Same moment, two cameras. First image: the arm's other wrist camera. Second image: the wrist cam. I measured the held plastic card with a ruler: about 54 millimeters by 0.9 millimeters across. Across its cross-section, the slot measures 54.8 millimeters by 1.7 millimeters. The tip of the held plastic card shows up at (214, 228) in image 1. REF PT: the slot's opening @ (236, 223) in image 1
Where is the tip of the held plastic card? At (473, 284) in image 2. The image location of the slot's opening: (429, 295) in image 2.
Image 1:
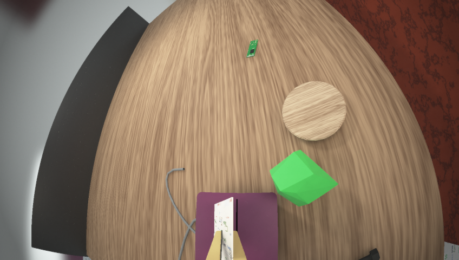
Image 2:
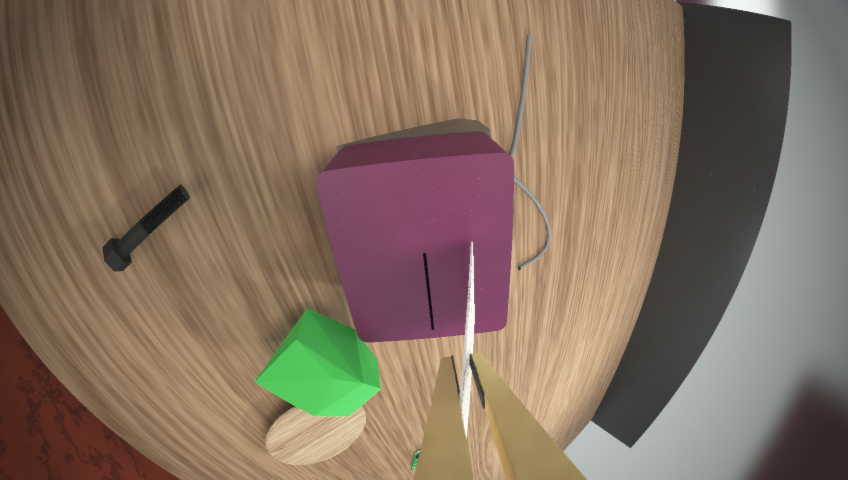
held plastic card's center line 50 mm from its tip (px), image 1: (222, 232)
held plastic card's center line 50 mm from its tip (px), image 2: (468, 358)
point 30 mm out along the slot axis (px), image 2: (431, 334)
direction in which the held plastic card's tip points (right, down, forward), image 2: [0.15, -0.52, 0.84]
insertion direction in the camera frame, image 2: [-0.03, -0.49, 0.87]
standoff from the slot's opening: 2.6 mm
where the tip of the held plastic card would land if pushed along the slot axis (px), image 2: (472, 281)
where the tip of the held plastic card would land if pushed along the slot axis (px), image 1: (214, 228)
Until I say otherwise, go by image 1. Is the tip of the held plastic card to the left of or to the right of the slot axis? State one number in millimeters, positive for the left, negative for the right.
+24.1
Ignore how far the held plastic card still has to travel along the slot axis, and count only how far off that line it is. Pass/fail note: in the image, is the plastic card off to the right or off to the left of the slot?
Off to the left
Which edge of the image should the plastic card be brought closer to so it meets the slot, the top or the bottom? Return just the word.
top
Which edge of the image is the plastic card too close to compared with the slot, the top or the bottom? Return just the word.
bottom
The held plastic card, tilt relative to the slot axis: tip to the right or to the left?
left
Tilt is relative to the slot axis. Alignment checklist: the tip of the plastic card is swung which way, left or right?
left
